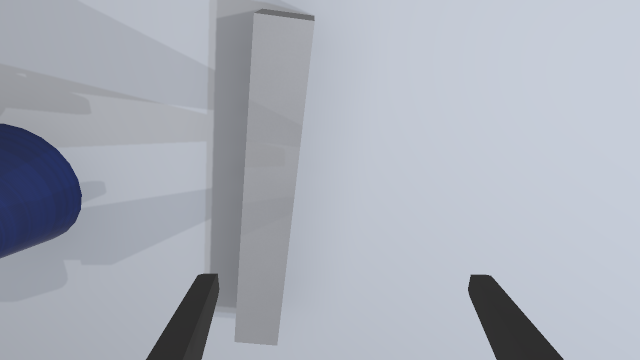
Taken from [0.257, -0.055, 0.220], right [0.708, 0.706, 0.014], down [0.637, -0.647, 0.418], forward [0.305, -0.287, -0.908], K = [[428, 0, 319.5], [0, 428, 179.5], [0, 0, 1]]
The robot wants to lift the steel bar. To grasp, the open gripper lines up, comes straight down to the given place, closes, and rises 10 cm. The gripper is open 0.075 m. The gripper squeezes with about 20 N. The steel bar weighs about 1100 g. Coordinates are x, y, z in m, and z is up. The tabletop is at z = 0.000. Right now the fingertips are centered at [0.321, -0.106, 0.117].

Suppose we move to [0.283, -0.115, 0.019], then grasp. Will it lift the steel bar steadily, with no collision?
No

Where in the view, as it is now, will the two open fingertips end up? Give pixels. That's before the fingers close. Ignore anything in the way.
[187, 119] and [342, 121]

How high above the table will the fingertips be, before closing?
0.019 m

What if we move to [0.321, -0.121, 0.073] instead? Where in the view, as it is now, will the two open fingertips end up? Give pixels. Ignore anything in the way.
[217, 232] and [404, 233]

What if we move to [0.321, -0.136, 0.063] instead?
[199, 241] and [373, 242]

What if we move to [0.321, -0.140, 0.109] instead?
[158, 325] and [381, 325]

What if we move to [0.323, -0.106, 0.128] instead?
[216, 310] and [486, 310]
